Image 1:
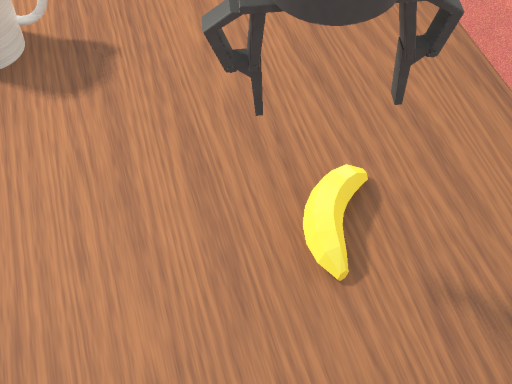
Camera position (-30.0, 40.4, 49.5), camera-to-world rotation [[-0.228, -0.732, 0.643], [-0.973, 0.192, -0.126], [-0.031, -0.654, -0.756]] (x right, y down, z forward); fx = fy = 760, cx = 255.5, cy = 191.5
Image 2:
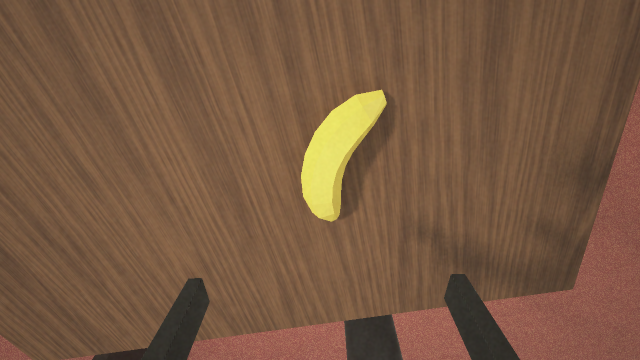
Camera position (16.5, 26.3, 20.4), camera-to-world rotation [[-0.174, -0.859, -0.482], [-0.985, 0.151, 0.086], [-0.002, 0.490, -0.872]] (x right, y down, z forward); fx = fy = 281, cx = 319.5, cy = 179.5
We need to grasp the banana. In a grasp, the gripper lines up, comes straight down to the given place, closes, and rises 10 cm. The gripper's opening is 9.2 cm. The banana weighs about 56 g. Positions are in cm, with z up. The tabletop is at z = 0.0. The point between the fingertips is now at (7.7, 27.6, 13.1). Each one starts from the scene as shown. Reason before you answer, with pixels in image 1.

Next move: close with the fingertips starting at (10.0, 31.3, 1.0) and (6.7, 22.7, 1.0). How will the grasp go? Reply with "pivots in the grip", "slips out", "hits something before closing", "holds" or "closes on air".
Open fingertips: (271, 199) and (382, 209)
Their height above the table: 1.0 cm
Way in: clear.
The fingers overlap it by 1.7 cm from their tips.
Width at the pads: 3.5 cm
Once gripped, the pads press on it head-on.
Weight: about 56 g
Center of mass: (331, 212), 1.1 cm horizontally from the middle of where it's gripped
The pads can hold that.
Answer: holds

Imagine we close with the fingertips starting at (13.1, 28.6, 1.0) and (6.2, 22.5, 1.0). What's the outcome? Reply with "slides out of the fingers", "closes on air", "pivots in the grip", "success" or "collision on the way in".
Open fingertips: (292, 167) and (386, 213)
Their height above the table: 1.0 cm
Way in: clear.
The fingers overlap it by 1.7 cm from their tips.
Width at the pads: 3.0 cm
Once gripped, the pads press on it head-on.
Weight: about 56 g
Center of mass: (331, 212), 2.9 cm horizontally from the middle of where it's gripped
The pads can hold that.
Answer: success

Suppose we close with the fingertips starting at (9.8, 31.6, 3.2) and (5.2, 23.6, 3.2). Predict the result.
Open fingertips: (268, 185) and (380, 207)
Their height above the table: 3.2 cm
Way in: clear.
Between the pads: nothing. They close 0.5 cm short of it.
Answer: The fingers miss it, and close on air.

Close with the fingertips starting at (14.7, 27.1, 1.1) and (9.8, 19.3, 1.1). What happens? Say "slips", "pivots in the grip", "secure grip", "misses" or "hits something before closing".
Open fingertips: (304, 151) and (408, 174)
Their height above the table: 1.1 cm
Way in: clear.
The fingers overlap it by 0.2 cm from their tips.
They meet a corner or a slope.
That's too steep for friction to hold.
Answer: slips

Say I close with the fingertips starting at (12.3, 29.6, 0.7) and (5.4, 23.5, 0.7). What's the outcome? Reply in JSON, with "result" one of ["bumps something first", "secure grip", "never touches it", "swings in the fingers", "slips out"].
Open fingertips: (284, 178) and (378, 225)
Their height above the table: 0.7 cm
Way in: clear.
The fingers overlap it by 2.1 cm from their tips.
Width at the pads: 3.3 cm
Once gripped, the pads press on it about 5° from head-on.
Weight: about 56 g
Center of mass: (331, 212), 1.6 cm horizontally from the middle of where it's gripped
The pads can hold that.
Answer: {"result": "secure grip"}
